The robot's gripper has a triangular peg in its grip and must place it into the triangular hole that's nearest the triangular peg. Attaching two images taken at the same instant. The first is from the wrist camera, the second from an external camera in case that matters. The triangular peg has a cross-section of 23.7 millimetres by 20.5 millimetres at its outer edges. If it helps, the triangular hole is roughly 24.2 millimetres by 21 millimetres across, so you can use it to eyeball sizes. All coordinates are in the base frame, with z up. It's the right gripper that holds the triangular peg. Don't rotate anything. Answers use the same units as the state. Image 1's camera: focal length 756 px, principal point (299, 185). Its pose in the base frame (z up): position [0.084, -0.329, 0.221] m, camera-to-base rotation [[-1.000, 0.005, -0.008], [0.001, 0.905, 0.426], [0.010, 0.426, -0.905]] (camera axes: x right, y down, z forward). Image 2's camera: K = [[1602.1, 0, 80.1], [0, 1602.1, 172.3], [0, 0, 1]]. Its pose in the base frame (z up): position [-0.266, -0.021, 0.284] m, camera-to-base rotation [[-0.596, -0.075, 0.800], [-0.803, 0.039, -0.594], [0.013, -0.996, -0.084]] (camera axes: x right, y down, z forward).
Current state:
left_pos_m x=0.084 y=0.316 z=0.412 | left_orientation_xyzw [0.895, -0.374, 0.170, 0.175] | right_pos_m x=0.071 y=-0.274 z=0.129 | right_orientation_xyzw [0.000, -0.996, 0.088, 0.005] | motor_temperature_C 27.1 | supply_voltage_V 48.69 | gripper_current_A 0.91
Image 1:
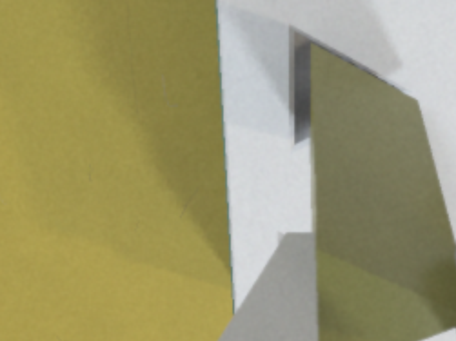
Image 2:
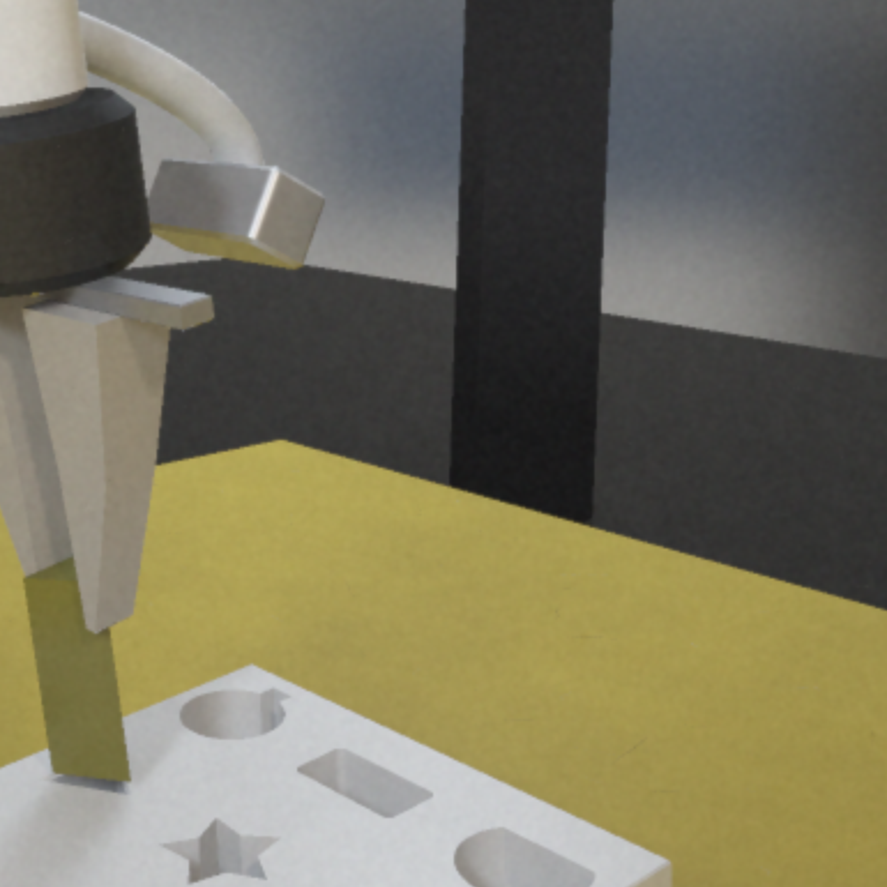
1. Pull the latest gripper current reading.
0.91 A
